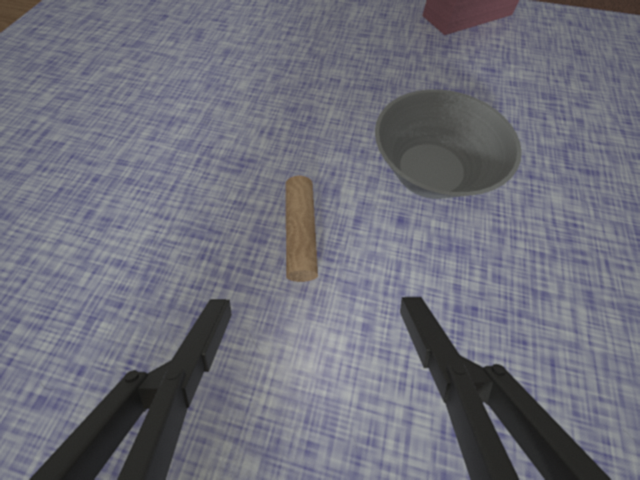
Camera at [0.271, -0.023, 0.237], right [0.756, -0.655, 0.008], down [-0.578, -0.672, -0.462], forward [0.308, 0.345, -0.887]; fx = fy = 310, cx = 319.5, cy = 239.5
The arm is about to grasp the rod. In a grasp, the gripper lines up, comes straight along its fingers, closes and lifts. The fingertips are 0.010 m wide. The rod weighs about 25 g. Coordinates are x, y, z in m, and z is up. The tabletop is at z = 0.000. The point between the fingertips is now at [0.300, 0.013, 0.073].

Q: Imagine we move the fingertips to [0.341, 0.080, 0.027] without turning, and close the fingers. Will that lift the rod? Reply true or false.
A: false

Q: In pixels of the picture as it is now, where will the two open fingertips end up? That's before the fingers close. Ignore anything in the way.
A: [241, 224] and [357, 222]
